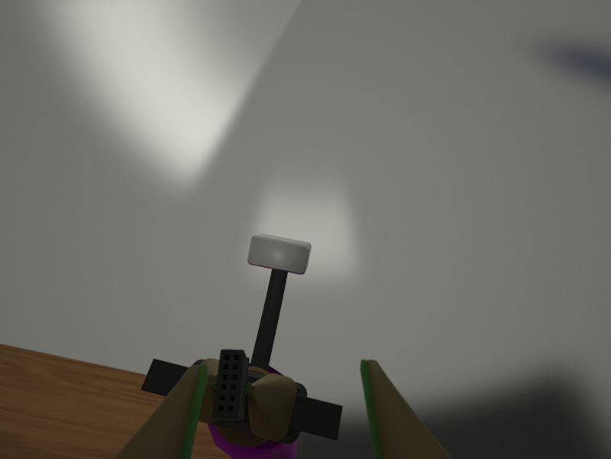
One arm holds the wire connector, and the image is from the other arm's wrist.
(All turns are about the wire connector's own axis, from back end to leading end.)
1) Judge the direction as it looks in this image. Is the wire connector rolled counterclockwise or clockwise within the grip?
counterclockwise
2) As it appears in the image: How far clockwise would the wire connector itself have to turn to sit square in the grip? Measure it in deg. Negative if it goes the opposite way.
+11
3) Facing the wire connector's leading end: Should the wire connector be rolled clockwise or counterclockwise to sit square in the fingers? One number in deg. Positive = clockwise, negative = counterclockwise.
+11
